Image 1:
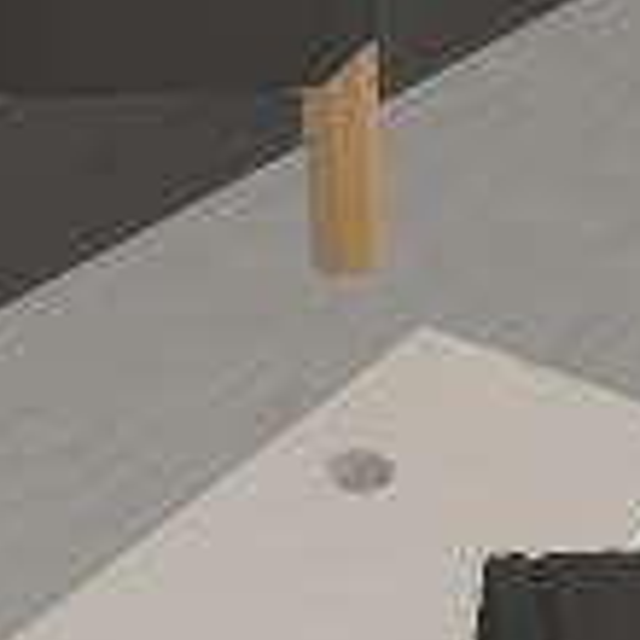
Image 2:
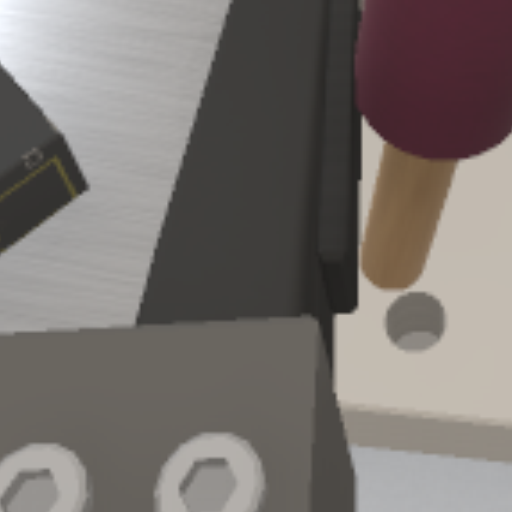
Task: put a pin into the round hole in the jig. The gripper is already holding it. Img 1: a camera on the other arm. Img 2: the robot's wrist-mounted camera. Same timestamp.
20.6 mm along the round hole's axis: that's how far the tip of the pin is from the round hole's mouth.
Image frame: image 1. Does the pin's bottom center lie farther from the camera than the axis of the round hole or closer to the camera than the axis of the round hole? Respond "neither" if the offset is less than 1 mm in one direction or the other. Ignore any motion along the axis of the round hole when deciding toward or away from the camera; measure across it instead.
Farther

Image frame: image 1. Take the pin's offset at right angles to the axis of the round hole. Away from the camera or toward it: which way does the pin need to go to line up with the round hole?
toward

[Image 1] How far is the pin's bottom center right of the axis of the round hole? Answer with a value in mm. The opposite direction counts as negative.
-1.7

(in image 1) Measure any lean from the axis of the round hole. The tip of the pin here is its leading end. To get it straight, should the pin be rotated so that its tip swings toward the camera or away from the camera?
Toward the camera

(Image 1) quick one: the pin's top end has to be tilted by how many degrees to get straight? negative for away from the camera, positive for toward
-9°
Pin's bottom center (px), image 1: (347,255)
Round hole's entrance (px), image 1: (358,471)
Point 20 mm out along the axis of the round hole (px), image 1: (366,275)
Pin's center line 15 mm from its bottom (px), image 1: (339,108)
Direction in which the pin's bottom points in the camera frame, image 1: [0.04, 0.75, 0.65]
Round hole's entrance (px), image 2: (415,321)
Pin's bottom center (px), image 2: (392,258)
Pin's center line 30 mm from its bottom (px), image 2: (440,81)
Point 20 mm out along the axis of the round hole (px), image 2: (408,236)
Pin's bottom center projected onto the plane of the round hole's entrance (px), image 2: (402,344)
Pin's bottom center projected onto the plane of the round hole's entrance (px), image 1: (340,456)
